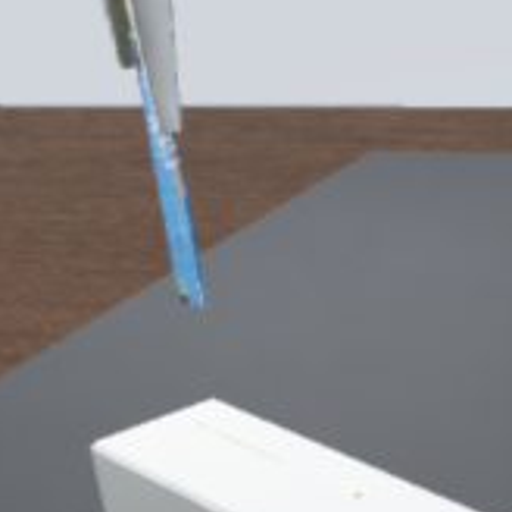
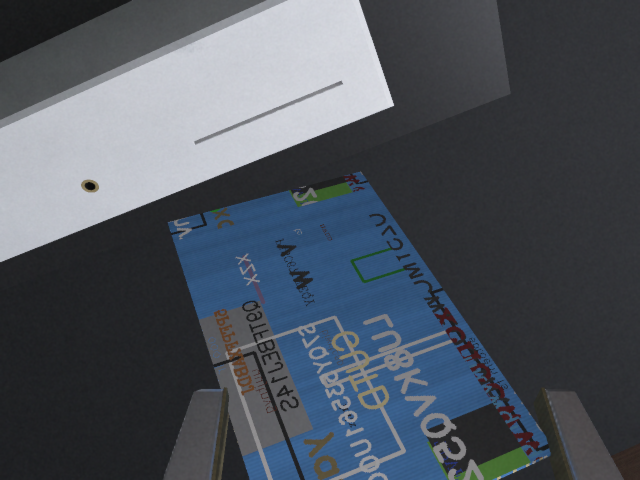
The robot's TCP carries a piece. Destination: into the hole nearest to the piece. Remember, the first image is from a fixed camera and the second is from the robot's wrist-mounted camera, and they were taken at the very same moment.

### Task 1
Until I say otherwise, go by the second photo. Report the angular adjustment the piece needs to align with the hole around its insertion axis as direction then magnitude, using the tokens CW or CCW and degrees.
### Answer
CCW 21.0
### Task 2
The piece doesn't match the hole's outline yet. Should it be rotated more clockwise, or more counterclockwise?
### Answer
It should be rotated more counterclockwise.
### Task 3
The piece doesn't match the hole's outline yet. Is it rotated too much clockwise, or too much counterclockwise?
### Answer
It's rotated too much clockwise.
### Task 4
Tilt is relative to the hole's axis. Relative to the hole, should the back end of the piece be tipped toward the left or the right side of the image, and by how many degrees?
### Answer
Toward the left side, 14.8 degrees
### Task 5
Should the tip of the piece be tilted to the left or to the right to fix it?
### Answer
The tip should be tilted to the right.
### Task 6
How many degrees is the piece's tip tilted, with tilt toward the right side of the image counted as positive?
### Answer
-14.8°
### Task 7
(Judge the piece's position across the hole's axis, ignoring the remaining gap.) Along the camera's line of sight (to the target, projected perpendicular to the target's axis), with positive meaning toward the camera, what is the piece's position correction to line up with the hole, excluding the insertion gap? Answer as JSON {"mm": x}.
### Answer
{"mm": -6.4}
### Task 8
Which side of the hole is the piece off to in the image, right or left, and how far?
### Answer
Left, 1.9 mm
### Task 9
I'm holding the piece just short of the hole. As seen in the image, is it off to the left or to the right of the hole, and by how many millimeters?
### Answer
To the left, 1.9 mm
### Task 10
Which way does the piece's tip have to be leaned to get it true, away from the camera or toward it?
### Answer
Away
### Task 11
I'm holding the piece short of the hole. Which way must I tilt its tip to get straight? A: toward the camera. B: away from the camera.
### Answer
B
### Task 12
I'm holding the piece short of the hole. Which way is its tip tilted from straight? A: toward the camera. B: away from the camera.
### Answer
A
